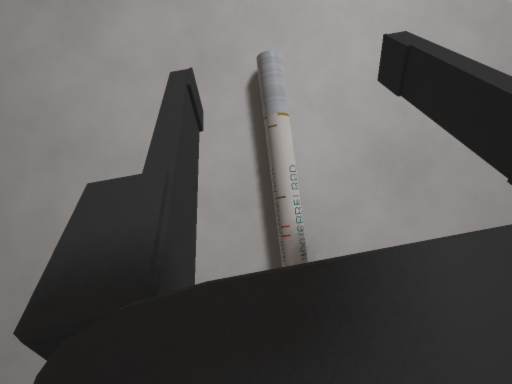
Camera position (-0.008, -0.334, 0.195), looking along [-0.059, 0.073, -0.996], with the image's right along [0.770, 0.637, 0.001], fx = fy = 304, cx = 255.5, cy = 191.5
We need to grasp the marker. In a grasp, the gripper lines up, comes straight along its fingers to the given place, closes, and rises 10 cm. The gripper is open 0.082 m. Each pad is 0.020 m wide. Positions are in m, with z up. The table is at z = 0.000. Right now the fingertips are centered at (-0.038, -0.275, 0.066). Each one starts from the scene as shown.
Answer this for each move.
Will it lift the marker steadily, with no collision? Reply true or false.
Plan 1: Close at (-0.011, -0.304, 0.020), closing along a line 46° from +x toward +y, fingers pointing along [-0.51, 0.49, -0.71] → false
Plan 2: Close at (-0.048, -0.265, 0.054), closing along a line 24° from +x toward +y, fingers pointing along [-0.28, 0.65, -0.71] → false
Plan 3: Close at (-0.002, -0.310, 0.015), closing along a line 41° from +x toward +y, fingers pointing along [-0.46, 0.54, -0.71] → true
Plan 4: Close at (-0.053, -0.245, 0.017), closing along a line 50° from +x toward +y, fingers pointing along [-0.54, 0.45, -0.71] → true
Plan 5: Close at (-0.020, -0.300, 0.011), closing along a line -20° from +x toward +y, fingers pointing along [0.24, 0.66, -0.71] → false
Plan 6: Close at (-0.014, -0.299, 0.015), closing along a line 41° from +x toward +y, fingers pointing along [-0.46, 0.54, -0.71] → true
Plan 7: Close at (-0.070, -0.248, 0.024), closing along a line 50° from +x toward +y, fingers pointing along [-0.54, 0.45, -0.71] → false
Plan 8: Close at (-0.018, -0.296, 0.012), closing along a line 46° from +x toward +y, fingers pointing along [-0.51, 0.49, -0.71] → true
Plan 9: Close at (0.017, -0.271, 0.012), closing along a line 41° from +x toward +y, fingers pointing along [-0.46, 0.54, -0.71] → false
